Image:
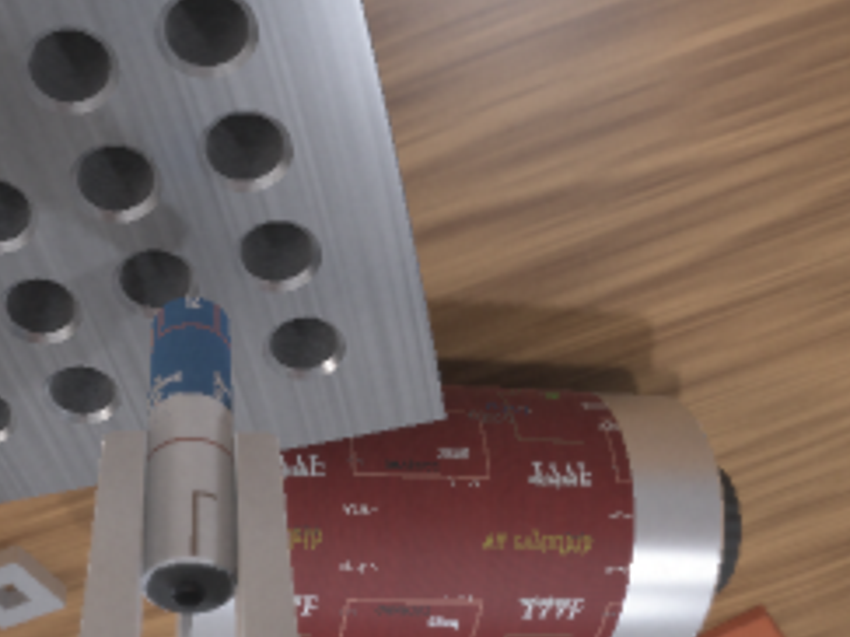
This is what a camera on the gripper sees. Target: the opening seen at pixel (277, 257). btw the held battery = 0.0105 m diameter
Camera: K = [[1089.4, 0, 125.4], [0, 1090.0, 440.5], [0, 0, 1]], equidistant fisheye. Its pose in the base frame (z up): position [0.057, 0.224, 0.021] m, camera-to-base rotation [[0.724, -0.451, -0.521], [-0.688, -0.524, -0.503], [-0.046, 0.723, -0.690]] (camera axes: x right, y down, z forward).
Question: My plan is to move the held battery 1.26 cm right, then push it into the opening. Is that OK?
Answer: Yes. It's already straight, so go ahead.
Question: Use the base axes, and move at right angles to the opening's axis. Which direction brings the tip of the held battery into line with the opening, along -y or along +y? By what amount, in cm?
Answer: -y, 0.80 cm
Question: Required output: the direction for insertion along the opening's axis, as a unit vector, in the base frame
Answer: [0.00, 0.00, -1.00]
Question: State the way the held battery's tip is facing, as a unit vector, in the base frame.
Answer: [0.00, 0.00, -1.00]
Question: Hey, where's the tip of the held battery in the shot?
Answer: (191, 325)
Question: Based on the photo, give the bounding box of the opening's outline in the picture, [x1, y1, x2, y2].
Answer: [240, 227, 313, 286]
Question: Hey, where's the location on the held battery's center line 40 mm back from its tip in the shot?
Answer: (189, 559)
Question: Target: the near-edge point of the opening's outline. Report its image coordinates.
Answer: (276, 226)
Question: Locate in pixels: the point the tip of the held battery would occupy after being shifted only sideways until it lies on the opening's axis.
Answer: (283, 323)
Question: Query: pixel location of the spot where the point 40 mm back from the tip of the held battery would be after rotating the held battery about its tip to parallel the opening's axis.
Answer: (189, 559)
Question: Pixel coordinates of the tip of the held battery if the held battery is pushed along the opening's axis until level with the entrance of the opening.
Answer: (191, 258)
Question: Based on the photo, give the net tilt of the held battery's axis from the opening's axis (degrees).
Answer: 0°
